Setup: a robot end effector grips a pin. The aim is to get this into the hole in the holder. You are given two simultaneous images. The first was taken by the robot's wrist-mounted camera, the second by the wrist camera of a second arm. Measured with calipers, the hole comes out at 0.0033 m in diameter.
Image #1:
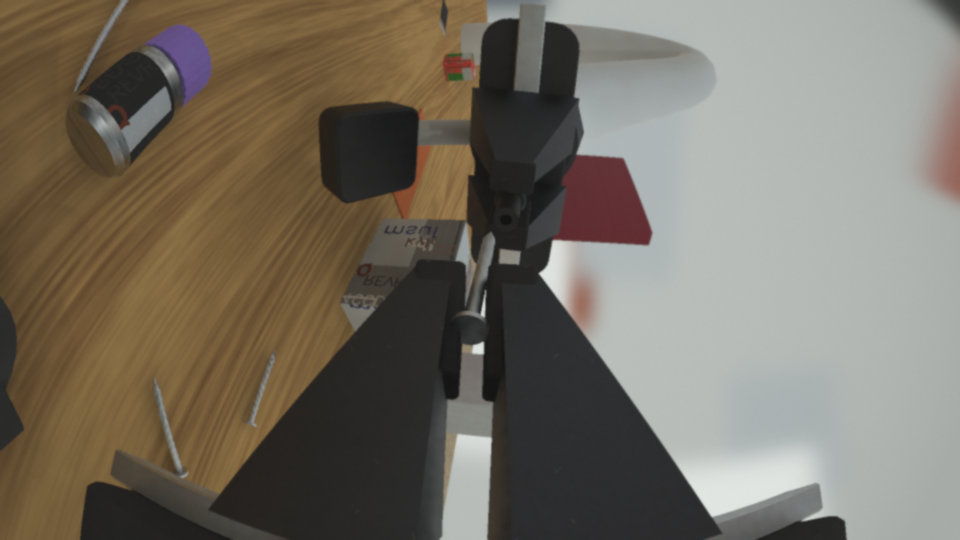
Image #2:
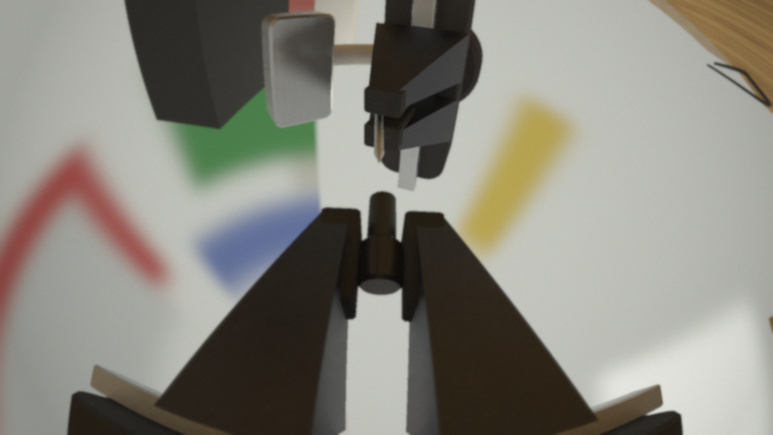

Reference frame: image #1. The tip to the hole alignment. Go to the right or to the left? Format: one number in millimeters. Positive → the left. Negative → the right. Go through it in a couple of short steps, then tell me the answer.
Tip at [490, 232], hole at [505, 219]
Gap along the axis ≈ 11.2 mm
Pushed straight in, it lands at [496, 213]
Its miss has a component of 10.8 px to the left
Scale that way ≈ 3.73 px/mm
Offset = 10.8 / 3.73 = 2.9 mm
So: -2.9

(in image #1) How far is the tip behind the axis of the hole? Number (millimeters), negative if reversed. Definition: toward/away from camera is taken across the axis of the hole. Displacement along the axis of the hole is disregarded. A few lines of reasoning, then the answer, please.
Image #1: tip at [490, 232], hole at [505, 219]
Image #2: tip at [378, 162], hole at [382, 200]
Let g be the gap along the axis, d the offset away from image #1's camera, and s the offset to the right in image #1
s ≈ -2.9 mm
In image #1 it looks 3.8 mm out along the axis: 0.43 g + 0.9 d + 0.03 s = 3.8
In image #2 it looks 10.2 mm out along the axis: 0.75 g + 0.1 d - 0.65 s = 10.2
Solving: g = 11.2 mm, d = -1.0 mm
So: -1.0

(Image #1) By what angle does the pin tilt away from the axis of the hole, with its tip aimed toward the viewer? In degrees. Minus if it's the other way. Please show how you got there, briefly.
If it were straight, the pin would be seen about 28° from end-on
It's seen about 26° from end-on
Its back end leans 28 - 26 = 2° toward the viewer, so its tip points away from the viewer
So: -2

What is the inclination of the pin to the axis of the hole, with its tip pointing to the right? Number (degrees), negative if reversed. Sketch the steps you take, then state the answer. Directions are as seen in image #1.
Tip at [490, 232]
30 mm back along its center line: [473, 307]
If it were straight, that would be at [467, 312]
The difference has a component of 4.8 px to the right
At about 5.87 px/mm, that's 4.8 / 5.87 = 0.8 mm
Its back end leans asin(0.8 / 30) = 2° that way, so its tip points to the left
So: -2
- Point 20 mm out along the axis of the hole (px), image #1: [497, 258]
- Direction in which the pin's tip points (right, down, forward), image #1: [0.10, -0.50, 0.86]
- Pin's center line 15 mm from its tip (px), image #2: [378, 132]
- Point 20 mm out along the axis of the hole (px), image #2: [384, 150]
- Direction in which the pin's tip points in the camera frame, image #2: [0.04, 0.76, -0.64]
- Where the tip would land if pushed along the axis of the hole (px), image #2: [377, 192]
